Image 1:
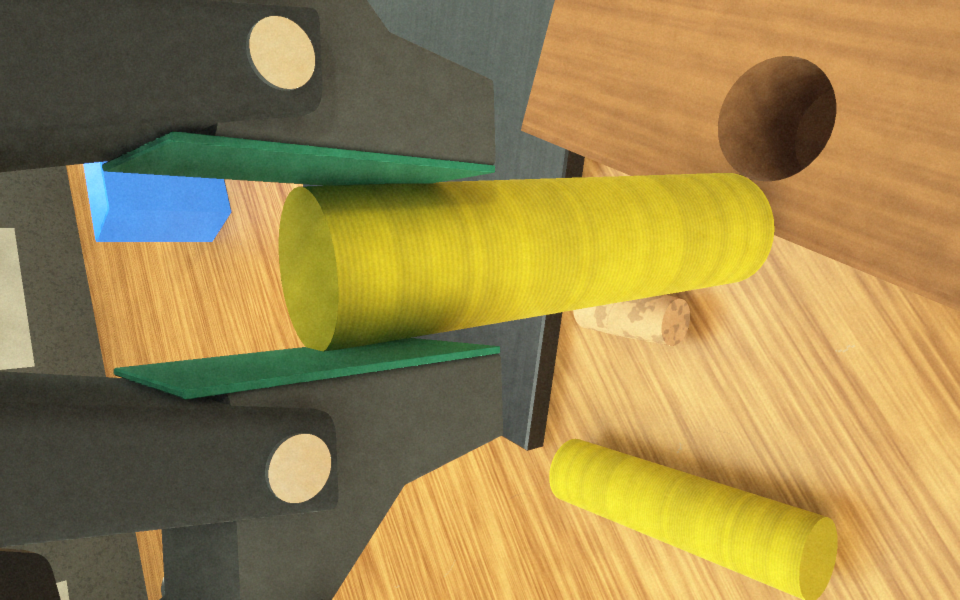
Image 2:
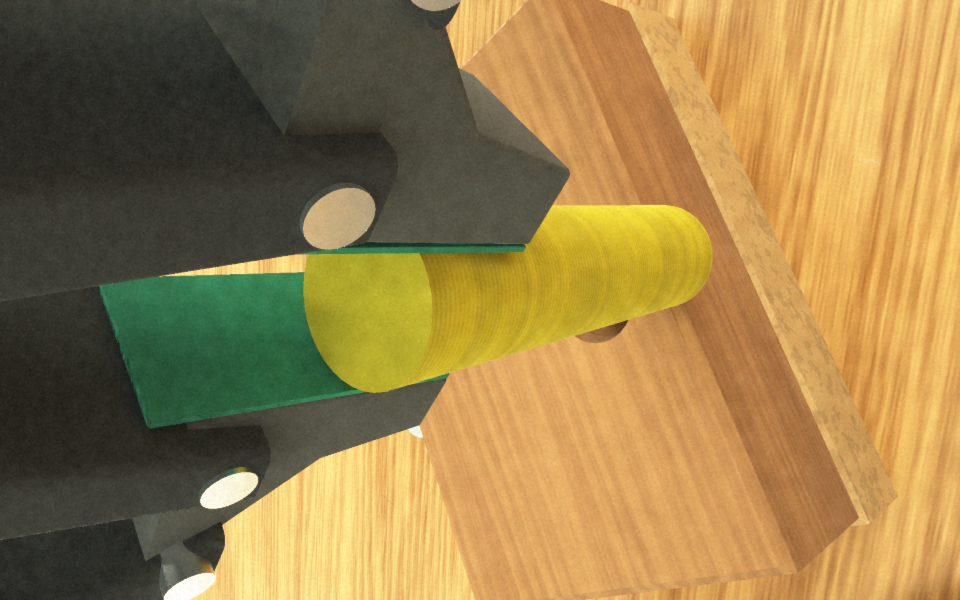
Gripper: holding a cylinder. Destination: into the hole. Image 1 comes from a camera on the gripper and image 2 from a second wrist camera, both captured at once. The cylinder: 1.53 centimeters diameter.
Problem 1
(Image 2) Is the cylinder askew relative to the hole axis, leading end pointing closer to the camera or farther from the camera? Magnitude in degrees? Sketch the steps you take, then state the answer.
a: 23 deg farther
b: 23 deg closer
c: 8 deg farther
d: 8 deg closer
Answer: If it were straight, the cylinder would be seen about 31° from end-on
It's seen about 23° from end-on
Its back end leans 31 - 23 = 8° closer to the camera, so its leading end points farther from the camera
Answer: c
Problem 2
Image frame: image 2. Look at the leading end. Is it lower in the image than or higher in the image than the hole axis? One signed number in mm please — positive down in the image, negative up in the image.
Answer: -5.0
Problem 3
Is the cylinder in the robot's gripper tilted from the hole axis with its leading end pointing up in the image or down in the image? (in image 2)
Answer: Up
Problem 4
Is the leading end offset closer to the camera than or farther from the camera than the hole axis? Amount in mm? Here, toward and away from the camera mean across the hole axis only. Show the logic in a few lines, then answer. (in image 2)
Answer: Image 2: leading end at [661, 256], hole at [591, 295]
Image 1: leading end at [724, 228], hole at [773, 119]
Let g be the gap along the axis, d the offset away from image 2's camera, and s the offset downward in image 2
s ≈ -5.0 mm
In image 2 it looks -11.1 mm out along the axis: 0.6 g + 0.8 d + 0.03 s = -11.1
In image 1 it looks 1.3 mm out along the axis: 0.48 g - 0.33 d + 0.82 s = 1.3
Solving: g = 1.2 mm, d = -14.6 mm
Answer: 14.6 mm closer
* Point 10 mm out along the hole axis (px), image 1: [733, 110]
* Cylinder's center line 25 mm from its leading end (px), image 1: [591, 242]
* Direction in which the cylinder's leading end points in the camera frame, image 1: [0.83, -0.12, 0.54]
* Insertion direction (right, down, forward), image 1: [0.76, -0.05, 0.64]
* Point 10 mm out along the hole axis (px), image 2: [553, 300]
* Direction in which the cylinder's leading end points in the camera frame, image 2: [0.61, -0.11, 0.78]
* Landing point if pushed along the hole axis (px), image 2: [666, 256]
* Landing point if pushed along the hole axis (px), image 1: [729, 228]
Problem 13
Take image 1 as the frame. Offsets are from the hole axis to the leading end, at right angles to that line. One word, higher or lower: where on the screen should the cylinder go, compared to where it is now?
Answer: higher
